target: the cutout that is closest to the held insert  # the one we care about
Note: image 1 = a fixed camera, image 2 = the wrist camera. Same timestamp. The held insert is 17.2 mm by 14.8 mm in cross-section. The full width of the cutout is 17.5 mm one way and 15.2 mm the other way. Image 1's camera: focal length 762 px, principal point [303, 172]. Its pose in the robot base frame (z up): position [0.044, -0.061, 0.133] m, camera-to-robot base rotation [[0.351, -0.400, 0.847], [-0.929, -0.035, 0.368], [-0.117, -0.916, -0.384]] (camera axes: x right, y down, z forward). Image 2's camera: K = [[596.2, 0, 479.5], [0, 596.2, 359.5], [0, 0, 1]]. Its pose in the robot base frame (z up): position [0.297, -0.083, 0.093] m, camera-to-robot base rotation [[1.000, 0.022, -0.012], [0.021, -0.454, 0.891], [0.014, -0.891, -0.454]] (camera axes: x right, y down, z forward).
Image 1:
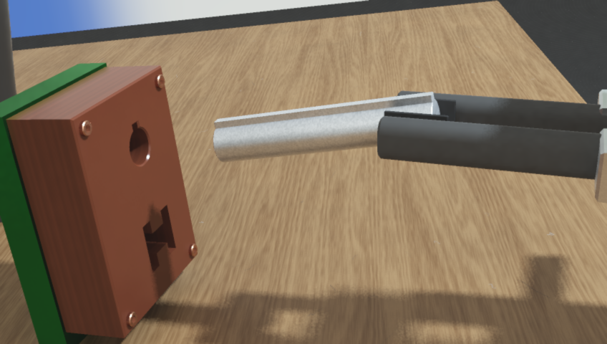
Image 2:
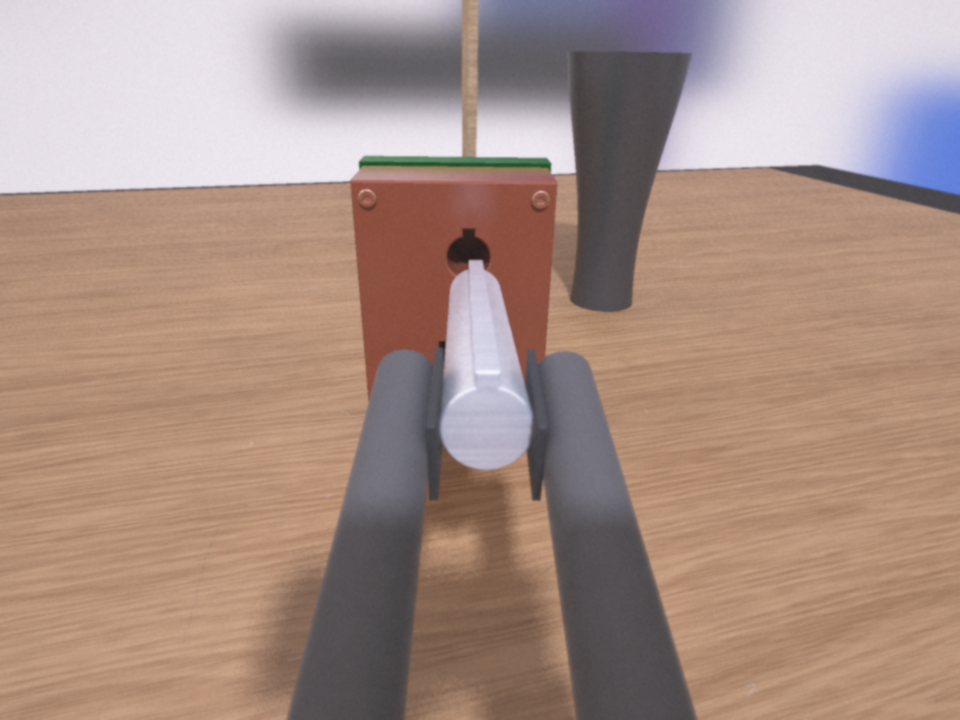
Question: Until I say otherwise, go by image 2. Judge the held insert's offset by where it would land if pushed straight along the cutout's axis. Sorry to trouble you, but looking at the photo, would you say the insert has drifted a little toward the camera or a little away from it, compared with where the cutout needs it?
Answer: toward

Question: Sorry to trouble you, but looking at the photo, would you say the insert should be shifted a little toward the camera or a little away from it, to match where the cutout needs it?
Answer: away

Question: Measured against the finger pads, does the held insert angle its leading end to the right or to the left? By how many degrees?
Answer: 1 degree left

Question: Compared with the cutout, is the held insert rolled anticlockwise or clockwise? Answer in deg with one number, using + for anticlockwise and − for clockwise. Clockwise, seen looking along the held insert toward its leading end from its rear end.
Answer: 0

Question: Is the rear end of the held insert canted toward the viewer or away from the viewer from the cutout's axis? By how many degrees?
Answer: 6 degrees toward

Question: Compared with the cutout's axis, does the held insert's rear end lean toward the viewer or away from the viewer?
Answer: toward

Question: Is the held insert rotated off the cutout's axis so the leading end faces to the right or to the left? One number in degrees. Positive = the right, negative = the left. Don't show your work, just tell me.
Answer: -1

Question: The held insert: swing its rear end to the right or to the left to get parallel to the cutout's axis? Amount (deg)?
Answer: 1 degree left

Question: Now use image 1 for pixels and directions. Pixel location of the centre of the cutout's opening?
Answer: [140, 146]

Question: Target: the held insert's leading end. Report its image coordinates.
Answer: [221, 143]

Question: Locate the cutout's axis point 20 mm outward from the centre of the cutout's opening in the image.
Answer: [183, 146]

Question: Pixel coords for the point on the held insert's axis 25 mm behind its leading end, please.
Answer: [279, 137]

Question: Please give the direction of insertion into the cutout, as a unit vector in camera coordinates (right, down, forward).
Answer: [-0.94, -0.02, 0.33]

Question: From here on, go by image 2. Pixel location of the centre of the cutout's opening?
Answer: [468, 258]

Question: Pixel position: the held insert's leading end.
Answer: [475, 293]

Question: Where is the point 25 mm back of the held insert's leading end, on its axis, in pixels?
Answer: [477, 318]

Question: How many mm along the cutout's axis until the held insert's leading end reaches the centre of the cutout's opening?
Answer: 36.1 mm

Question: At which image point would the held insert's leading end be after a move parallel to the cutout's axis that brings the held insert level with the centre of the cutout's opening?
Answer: [473, 256]

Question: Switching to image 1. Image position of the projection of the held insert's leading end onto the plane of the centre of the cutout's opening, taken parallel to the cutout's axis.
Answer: [142, 143]

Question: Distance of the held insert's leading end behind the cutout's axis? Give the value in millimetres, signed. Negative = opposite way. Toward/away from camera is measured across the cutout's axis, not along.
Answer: 1.4

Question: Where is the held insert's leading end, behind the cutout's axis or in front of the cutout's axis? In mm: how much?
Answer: 1.4 mm behind
